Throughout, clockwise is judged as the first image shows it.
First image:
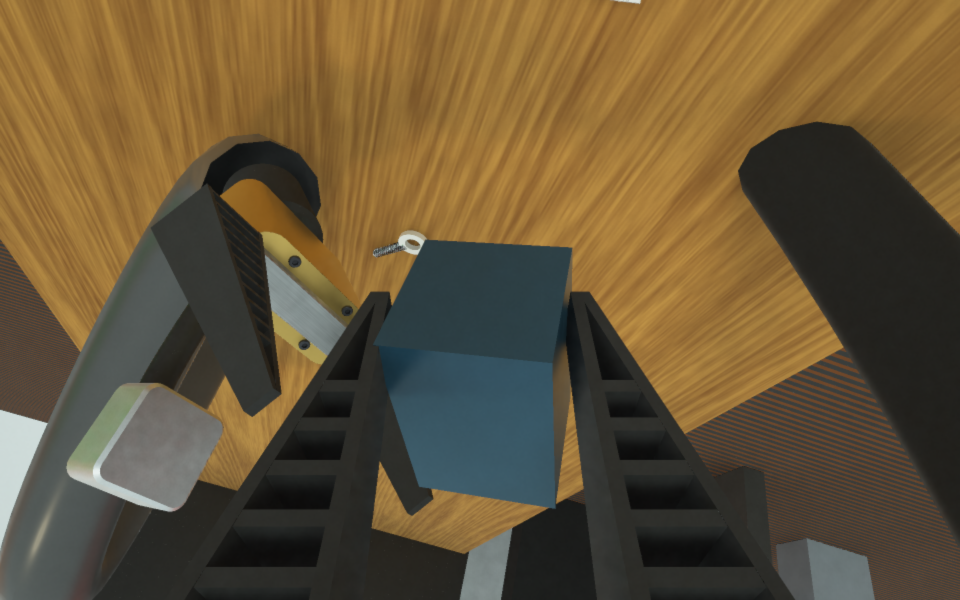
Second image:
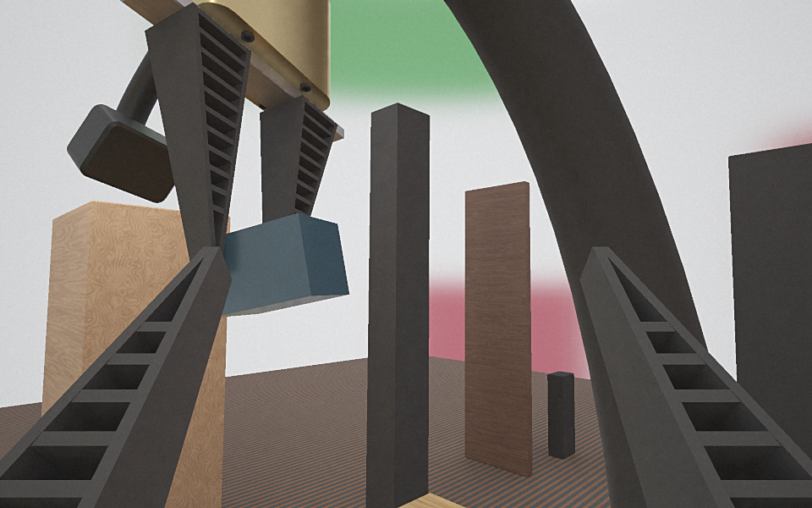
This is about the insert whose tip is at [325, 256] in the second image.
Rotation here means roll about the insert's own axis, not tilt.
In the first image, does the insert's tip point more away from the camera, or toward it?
away
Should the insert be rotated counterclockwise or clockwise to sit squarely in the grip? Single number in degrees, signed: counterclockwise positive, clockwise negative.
13
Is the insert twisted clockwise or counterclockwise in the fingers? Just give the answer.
clockwise
